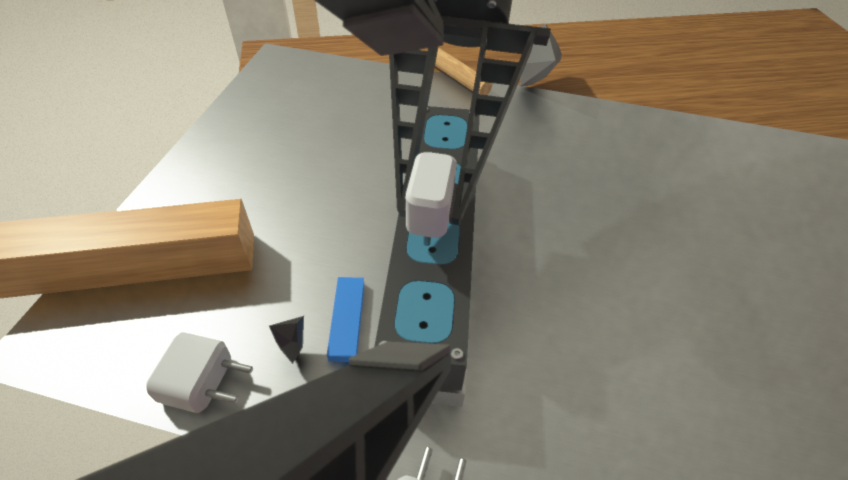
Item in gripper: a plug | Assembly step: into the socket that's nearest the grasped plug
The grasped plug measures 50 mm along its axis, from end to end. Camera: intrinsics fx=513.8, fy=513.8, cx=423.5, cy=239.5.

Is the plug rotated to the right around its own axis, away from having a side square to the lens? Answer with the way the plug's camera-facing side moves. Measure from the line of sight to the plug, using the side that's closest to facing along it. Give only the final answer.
No

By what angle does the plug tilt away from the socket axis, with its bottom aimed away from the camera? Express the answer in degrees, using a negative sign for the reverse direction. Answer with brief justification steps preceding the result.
Bottom at (429, 231)
50 mm back along its center line: (432, 176)
If it were straight, that would be at (432, 172)
The difference has a component of 3.9 px nearer to the camera
At about 1.25 px/mm, that's 3.9 / 1.25 = 3.1 mm
Its tail end leans asin(3.1 / 50) = 4° that way, so its bottom points further from the camera
Final answer: 4

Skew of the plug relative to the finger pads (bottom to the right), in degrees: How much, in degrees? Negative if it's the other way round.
0

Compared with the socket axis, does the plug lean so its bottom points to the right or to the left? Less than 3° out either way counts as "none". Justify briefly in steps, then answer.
Bottom at (429, 231)
50 mm back along its center line: (432, 176)
If it were straight, that would be at (432, 172)
The difference has a component of 0.5 px to the left
At about 1.83 px/mm, that's 0.5 / 1.83 = 0.3 mm
Its tail end leans asin(0.3 / 50) = 0° that way
Final answer: none

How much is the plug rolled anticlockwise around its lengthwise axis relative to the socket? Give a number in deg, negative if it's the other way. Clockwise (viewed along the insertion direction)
-5

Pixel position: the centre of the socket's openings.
(433, 238)

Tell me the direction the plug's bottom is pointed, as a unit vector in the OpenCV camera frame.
[-0.02, 0.59, 0.81]

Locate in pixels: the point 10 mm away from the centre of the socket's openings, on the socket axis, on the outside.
(434, 227)

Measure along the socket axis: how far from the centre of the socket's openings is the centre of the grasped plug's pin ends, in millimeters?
5.8 mm

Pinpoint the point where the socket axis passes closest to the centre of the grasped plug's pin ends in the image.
(434, 232)

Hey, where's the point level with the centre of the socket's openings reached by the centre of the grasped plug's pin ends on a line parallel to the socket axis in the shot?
(429, 237)
